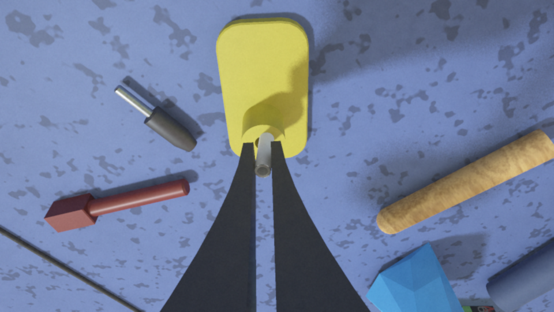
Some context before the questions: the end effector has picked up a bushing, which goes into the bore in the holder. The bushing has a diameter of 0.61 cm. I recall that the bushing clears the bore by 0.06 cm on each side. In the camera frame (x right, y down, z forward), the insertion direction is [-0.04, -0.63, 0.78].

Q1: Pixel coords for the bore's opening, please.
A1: (263, 143)
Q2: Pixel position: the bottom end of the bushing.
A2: (266, 138)
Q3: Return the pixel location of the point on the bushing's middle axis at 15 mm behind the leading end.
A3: (264, 159)
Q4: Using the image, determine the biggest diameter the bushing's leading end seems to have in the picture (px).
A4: 15
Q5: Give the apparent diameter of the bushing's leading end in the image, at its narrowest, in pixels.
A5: 13
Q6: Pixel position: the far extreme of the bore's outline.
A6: (263, 149)
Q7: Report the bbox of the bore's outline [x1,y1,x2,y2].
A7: [254, 136, 272, 149]
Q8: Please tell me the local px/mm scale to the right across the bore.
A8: 2.4
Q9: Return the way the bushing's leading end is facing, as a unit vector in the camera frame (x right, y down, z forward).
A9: [0.04, -0.54, 0.84]
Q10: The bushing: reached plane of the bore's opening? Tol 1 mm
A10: yes
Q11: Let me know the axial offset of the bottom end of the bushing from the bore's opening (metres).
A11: 0.001
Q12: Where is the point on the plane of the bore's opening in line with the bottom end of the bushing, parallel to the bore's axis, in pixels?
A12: (266, 138)
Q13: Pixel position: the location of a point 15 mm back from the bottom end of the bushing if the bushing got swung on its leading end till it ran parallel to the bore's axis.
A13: (267, 162)
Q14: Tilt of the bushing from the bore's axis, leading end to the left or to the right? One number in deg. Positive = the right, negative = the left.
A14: 4.5
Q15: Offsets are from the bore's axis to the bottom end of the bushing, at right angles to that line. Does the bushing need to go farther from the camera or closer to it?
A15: Farther from the camera, by 3 mm.
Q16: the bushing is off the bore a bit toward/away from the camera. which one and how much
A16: toward, 3 mm
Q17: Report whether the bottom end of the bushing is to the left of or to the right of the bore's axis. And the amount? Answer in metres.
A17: 0.001 m right
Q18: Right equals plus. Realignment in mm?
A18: -1 mm
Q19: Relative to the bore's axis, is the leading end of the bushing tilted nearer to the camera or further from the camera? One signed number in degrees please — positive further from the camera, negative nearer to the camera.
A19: 6.6
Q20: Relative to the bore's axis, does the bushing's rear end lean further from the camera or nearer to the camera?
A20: nearer
